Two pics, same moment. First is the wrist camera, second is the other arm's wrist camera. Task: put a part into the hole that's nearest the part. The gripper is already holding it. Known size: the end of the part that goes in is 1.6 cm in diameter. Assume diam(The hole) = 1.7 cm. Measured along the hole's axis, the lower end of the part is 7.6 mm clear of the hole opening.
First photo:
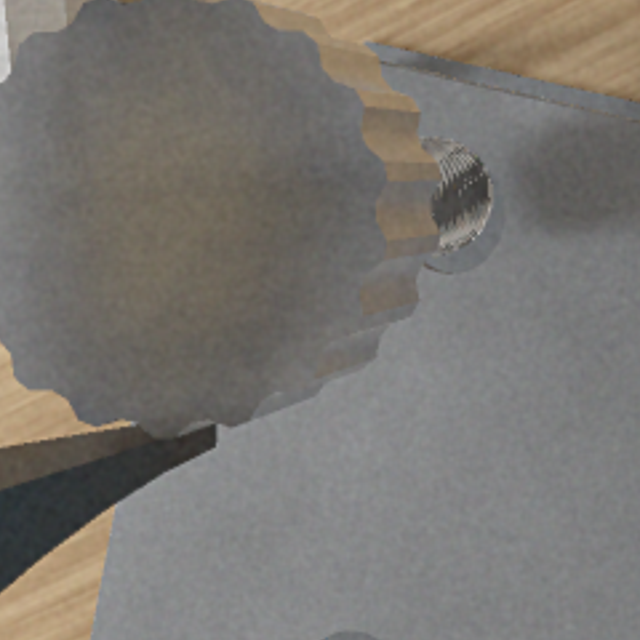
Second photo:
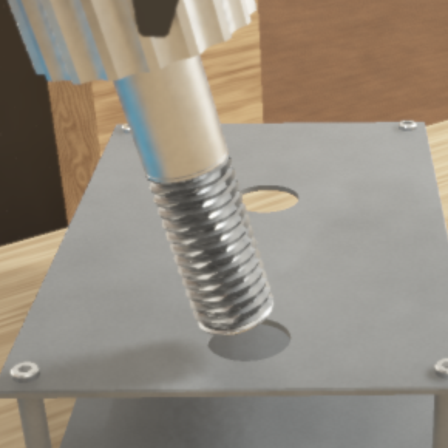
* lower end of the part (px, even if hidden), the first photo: (437, 196)
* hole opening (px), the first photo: (449, 213)
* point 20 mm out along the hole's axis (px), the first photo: (367, 219)
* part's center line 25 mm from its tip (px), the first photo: (369, 199)
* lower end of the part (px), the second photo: (236, 314)
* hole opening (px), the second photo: (248, 338)
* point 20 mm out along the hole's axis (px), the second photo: (244, 250)
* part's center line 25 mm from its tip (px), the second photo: (200, 203)
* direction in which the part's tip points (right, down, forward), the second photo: [0.21, 0.81, 0.55]
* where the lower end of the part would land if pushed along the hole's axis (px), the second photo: (238, 346)
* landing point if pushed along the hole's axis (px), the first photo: (466, 194)

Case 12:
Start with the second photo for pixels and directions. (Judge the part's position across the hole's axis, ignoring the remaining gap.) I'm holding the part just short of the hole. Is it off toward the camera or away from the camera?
It's off toward the camera.

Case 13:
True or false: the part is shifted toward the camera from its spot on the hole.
True

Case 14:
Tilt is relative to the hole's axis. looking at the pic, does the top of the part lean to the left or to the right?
left

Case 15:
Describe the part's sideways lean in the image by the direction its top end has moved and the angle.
Left, 12°

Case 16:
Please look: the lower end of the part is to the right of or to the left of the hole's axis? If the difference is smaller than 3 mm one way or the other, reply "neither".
neither

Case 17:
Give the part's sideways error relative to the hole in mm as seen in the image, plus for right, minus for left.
-2.2 mm

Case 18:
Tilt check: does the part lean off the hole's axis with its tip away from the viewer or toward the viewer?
away

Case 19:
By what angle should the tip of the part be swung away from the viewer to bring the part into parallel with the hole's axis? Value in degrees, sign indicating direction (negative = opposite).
-2

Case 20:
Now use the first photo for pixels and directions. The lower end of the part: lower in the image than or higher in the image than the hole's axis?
higher

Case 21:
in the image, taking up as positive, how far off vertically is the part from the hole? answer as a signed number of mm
+2.4 mm
